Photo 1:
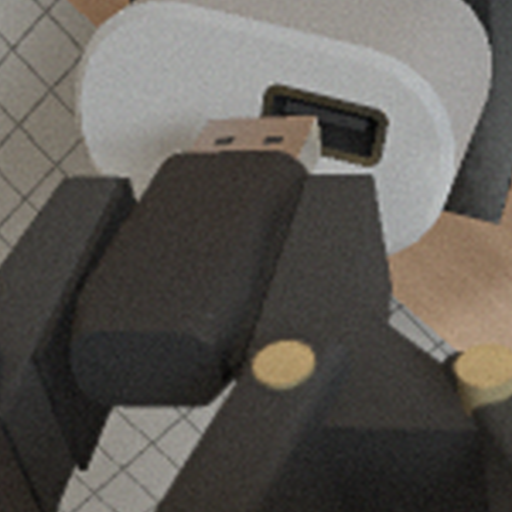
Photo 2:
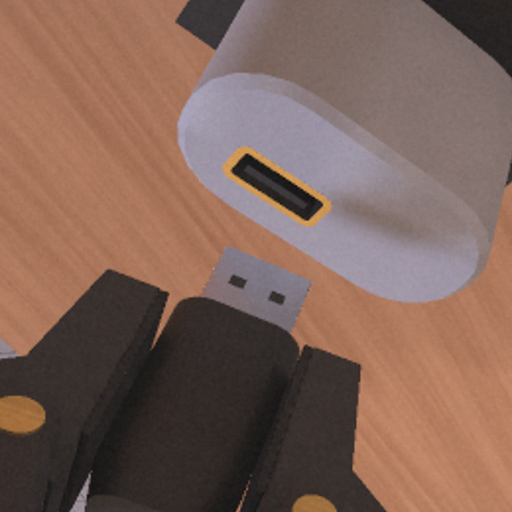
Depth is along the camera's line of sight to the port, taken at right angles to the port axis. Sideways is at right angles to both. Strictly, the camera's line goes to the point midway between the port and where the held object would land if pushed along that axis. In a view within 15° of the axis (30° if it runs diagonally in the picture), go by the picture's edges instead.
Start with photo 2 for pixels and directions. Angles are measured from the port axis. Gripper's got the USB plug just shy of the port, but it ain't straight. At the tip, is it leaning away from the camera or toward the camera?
Away

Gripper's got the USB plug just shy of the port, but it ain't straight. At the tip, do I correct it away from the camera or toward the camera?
Toward

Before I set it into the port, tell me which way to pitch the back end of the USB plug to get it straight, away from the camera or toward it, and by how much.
Away from the camera by 6°

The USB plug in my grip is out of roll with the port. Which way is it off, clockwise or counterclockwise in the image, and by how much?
Counterclockwise, by 16°.

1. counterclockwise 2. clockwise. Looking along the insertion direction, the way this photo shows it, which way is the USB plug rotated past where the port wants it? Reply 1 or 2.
1

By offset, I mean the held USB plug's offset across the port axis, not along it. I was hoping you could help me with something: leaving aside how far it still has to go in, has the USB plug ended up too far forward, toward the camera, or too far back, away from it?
back

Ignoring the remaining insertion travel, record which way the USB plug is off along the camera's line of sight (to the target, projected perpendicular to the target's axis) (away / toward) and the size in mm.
Away, 3 mm

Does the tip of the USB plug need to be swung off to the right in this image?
No.

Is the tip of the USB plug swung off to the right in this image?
Yes.

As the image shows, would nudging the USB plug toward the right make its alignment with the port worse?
Yes

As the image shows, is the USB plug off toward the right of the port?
Yes
